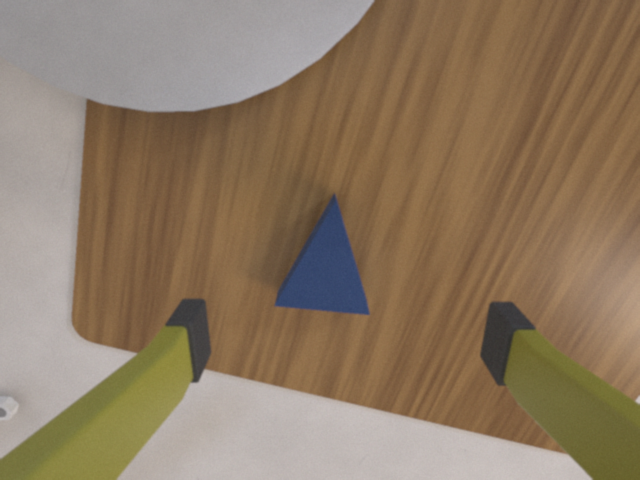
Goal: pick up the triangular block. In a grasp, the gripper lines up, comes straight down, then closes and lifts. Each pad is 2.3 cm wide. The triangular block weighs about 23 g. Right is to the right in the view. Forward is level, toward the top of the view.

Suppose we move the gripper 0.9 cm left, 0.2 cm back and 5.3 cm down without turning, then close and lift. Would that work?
Yes.

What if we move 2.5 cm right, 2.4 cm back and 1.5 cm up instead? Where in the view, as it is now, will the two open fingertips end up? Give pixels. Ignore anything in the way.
(271, 404) and (556, 407)

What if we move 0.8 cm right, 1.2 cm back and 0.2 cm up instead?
(230, 356) and (500, 358)

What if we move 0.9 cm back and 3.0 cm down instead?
(228, 307) and (456, 309)

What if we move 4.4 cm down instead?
(233, 277) and (449, 279)
